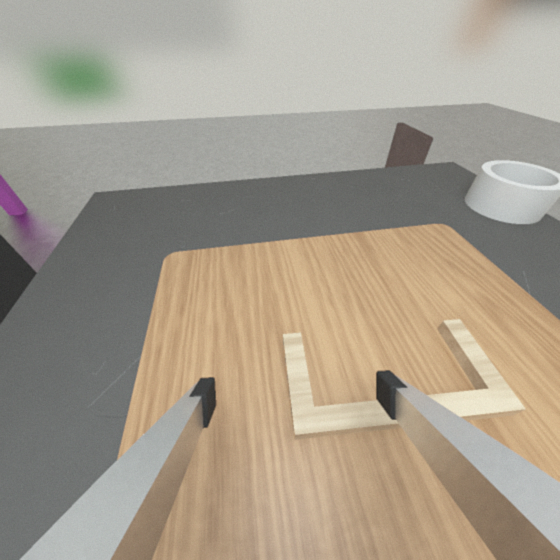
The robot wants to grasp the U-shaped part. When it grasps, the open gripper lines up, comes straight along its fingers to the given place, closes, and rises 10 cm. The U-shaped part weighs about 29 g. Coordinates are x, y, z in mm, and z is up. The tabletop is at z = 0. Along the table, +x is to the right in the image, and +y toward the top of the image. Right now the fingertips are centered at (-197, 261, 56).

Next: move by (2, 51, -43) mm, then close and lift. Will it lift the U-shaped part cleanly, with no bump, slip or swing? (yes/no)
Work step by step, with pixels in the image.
Open fingertips: (240, 347) and (347, 343)
Their height above the table: 13 mm
Way in: clear.
The fingers overlap it by 7 mm from their tips.
Width at the pads: 14 mm
Once gripped, the pads press on it head-on.
Weight: about 29 g
Center of mass: (395, 388)
The pads can hold that.
Answer: yes

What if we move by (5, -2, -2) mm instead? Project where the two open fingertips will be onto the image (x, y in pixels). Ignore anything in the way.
(226, 396) and (386, 389)

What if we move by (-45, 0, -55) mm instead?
(164, 424) and (288, 418)
